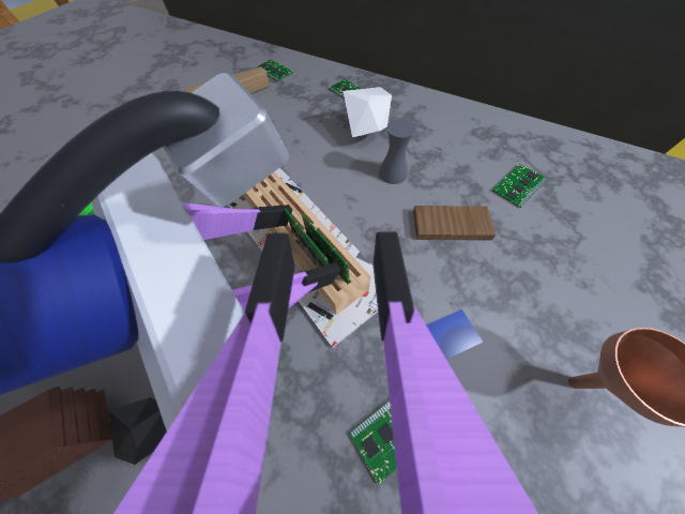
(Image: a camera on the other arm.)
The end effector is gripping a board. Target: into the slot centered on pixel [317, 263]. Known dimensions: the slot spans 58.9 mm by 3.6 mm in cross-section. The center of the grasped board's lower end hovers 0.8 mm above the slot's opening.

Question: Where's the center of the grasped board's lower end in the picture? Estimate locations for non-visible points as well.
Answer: [312, 256]
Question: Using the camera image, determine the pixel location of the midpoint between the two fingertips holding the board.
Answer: [309, 242]
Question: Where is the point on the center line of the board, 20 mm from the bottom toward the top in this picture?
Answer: [307, 243]
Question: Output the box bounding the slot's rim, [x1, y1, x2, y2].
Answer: [295, 238, 341, 291]
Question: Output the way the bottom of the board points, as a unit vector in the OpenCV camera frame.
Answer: [0.06, 0.49, 0.87]
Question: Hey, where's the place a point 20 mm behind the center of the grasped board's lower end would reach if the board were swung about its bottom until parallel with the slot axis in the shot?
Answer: [308, 243]
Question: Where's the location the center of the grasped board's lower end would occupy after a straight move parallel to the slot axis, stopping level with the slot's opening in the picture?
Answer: [312, 256]
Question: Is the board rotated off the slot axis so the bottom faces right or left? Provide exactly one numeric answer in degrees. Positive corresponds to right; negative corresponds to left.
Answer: 2
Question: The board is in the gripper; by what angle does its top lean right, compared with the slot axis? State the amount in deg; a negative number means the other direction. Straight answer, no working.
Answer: -2
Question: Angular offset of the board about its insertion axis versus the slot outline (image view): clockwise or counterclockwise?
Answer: clockwise
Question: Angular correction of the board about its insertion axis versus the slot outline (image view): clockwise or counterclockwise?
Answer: counterclockwise
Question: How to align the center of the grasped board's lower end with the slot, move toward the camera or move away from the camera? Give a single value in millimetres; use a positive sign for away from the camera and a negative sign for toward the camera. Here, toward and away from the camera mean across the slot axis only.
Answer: -7.4
